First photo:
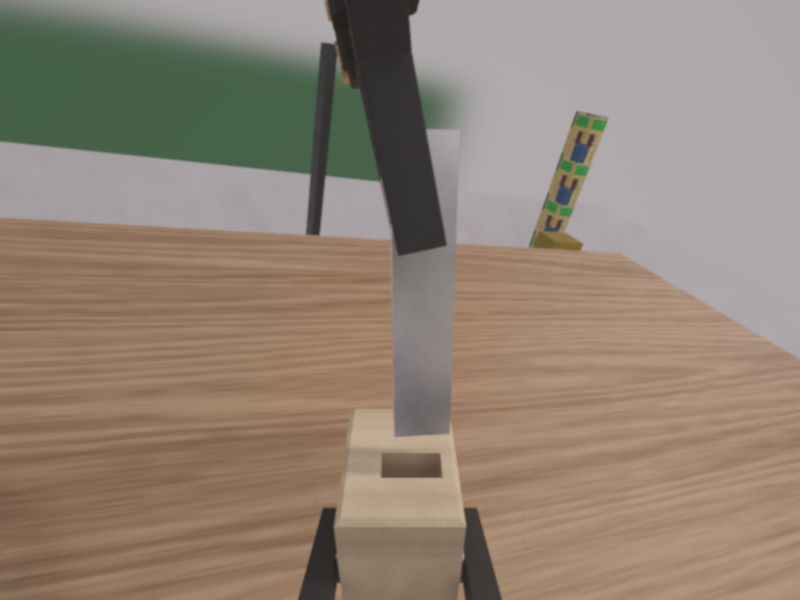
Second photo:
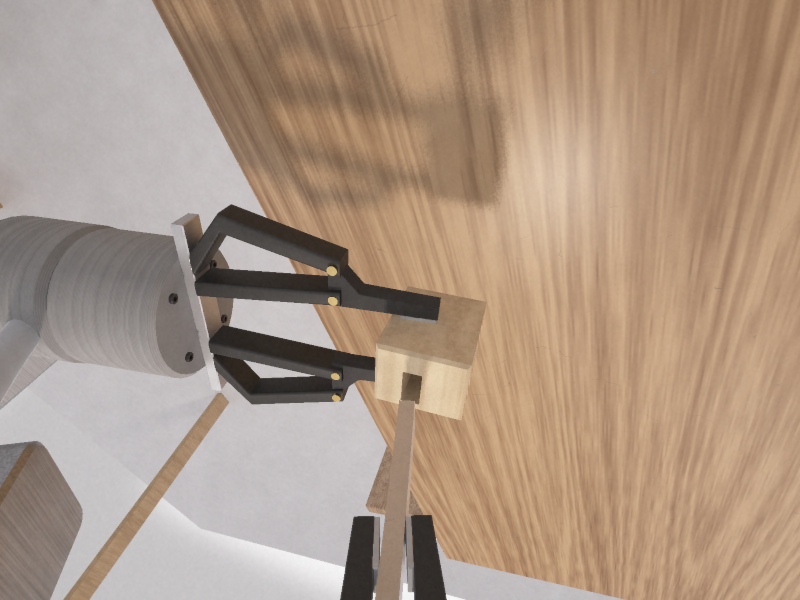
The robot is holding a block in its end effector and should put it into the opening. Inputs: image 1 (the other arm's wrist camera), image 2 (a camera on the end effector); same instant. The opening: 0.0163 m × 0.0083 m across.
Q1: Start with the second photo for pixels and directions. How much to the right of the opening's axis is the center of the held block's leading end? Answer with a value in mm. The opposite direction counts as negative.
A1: 2.1

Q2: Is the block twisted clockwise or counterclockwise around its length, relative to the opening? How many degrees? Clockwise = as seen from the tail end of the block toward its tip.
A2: 5° counterclockwise

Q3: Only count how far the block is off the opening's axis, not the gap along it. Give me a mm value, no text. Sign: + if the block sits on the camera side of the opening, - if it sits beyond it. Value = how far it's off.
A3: -2.0

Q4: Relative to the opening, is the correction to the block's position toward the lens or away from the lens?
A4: Toward the lens

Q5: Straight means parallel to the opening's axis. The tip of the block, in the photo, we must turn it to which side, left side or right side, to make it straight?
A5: right

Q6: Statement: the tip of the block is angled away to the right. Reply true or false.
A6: false

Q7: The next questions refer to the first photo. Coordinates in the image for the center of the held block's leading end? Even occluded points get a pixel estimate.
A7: (420, 429)

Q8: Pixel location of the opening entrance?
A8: (411, 465)

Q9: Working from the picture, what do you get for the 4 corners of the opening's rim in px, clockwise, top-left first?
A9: (381, 452), (440, 452), (442, 478), (380, 478)

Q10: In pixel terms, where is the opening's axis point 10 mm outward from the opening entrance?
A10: (411, 438)

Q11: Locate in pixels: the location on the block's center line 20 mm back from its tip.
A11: (421, 359)

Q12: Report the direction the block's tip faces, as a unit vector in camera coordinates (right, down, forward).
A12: [0.01, 0.96, 0.29]

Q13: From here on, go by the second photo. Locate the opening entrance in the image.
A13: (411, 388)

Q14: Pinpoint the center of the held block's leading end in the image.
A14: (407, 412)

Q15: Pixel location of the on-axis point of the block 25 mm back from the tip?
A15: (402, 466)

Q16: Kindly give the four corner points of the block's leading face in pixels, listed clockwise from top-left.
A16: (399, 399), (414, 400), (415, 425), (400, 424)

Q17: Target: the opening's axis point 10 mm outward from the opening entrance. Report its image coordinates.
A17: (404, 405)

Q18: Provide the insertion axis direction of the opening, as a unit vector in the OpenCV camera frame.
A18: [0.28, -0.50, 0.81]

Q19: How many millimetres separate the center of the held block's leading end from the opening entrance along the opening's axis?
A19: 11.4 mm

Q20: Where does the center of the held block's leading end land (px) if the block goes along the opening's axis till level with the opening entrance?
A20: (414, 393)

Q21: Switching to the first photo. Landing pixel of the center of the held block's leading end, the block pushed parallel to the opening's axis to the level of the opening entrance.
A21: (419, 459)

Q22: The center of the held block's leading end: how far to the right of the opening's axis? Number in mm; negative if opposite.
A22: 2.3

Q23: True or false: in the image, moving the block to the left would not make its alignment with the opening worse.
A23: True
